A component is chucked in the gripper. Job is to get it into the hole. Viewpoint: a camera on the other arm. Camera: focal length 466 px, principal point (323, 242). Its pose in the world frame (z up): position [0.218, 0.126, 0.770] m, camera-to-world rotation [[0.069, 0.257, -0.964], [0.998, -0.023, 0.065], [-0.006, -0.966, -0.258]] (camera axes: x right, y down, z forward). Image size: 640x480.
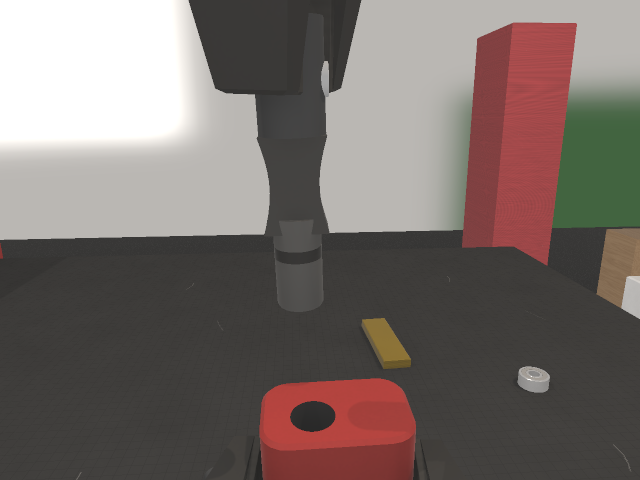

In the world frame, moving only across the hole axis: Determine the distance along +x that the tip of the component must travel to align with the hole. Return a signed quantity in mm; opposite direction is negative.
0.7
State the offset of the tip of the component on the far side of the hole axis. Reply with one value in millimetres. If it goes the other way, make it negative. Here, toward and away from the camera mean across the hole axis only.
0.7
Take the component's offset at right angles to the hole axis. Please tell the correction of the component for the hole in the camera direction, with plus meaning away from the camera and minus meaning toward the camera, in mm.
-0.7 mm
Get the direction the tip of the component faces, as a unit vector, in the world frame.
[-0.09, 0.03, -1.00]
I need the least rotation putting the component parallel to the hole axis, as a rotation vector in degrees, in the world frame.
[-1, -1, 0]
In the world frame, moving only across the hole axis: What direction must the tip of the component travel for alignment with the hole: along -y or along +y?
+y
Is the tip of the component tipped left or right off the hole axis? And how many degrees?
0.8 degrees right
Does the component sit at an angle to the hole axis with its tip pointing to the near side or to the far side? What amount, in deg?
1.1 degrees to the far side
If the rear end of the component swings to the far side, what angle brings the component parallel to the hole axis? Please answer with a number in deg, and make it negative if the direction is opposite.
1.1
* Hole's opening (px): (312, 415)
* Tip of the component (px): (300, 301)
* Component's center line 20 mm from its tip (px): (296, 213)
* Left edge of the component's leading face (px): (279, 302)
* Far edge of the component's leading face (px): (300, 291)
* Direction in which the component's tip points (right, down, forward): [0.03, 0.94, 0.34]
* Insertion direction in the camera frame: [0.02, 0.95, 0.32]
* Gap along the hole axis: 29.7 mm
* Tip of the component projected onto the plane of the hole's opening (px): (304, 414)
